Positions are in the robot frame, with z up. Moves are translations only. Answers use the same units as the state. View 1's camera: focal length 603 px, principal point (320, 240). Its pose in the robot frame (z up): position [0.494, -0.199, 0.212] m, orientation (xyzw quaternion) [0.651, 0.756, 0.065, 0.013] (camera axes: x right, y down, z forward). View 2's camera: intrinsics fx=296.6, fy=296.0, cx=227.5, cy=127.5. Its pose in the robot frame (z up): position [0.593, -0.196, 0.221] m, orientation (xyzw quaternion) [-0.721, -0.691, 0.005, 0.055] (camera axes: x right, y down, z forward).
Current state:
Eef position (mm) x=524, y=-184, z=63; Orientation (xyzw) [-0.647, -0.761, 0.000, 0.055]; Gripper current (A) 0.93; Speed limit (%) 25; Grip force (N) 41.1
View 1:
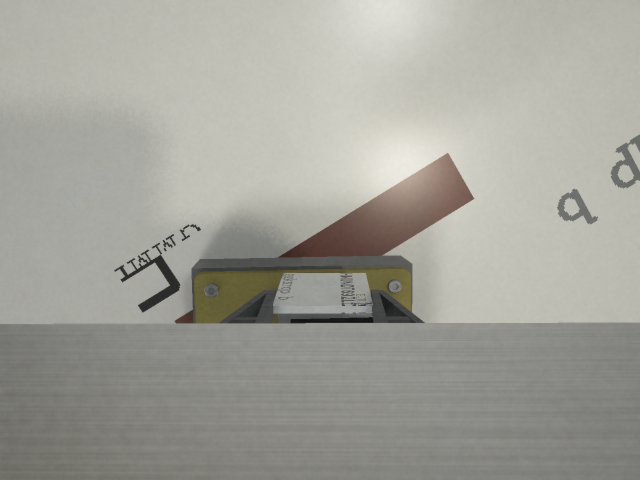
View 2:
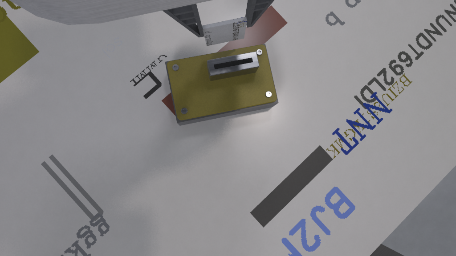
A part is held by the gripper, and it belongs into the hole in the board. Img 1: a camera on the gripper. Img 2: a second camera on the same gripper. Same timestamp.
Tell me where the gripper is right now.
x=524, y=-184, z=63

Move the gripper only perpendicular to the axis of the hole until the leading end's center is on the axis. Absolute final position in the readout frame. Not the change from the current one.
x=538, y=-179, z=63

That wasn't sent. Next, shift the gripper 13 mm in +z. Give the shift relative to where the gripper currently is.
x=0, y=0, z=13
